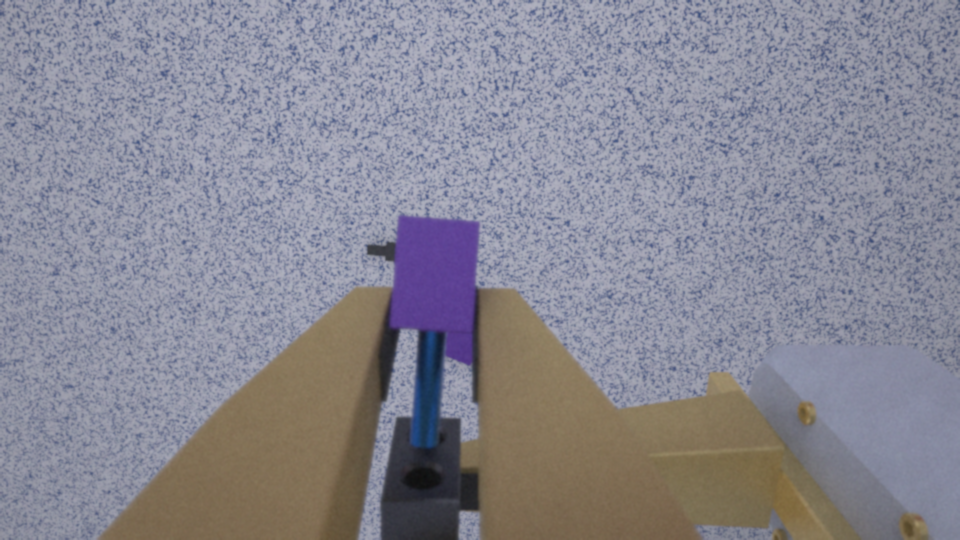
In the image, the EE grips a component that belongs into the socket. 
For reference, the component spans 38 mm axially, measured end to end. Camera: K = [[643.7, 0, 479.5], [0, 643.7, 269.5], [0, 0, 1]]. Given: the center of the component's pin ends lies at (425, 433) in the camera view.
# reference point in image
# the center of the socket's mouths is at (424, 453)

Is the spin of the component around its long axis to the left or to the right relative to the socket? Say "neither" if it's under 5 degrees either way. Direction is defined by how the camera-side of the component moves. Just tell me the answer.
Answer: neither

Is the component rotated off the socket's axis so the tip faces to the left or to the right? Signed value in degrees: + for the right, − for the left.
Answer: -4

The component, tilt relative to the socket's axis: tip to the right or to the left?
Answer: left

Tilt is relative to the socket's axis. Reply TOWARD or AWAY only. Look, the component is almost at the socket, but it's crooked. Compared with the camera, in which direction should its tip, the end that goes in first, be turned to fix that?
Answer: AWAY

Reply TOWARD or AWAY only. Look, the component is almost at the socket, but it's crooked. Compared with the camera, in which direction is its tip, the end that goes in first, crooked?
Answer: TOWARD

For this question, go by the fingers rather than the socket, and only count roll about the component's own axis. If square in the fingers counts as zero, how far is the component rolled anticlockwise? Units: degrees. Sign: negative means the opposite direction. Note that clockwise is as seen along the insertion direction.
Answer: 1
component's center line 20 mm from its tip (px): (434, 321)
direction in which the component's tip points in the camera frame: [-0.07, 1.00, 0.01]
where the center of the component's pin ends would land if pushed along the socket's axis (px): (425, 453)
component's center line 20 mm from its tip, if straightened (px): (426, 331)
